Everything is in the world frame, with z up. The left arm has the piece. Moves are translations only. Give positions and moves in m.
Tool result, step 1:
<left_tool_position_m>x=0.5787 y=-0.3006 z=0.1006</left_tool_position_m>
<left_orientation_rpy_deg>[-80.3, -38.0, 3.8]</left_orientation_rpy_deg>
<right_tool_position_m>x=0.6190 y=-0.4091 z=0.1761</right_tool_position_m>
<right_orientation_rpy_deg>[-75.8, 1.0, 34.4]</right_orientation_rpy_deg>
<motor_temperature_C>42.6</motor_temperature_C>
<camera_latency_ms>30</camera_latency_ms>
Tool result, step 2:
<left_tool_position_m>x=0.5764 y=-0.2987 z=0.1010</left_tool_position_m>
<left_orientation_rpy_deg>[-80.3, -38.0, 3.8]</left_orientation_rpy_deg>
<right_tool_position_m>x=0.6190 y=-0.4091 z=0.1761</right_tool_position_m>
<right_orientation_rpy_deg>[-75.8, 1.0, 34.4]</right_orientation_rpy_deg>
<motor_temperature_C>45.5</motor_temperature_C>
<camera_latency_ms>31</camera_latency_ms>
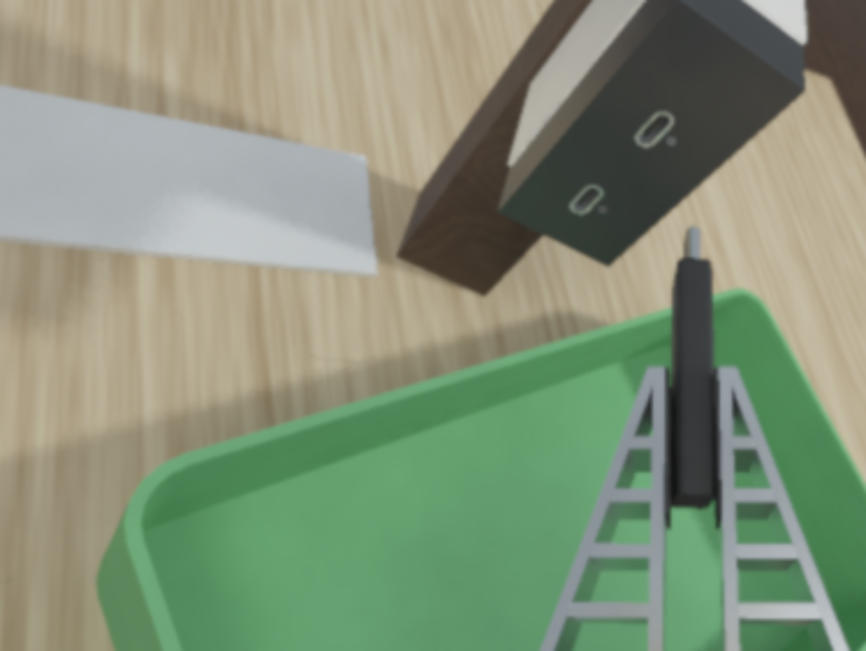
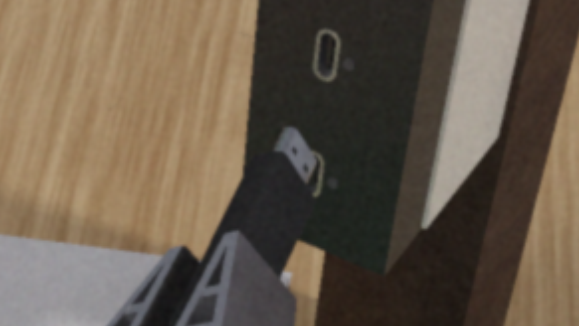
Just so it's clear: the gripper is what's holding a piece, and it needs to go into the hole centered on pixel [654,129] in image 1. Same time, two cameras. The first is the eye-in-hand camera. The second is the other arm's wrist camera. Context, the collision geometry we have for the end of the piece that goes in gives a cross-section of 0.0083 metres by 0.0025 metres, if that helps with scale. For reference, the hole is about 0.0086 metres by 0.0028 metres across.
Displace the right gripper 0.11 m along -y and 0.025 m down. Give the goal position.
x=0.6190 y=-0.5191 z=0.1511
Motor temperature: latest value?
45.5 C
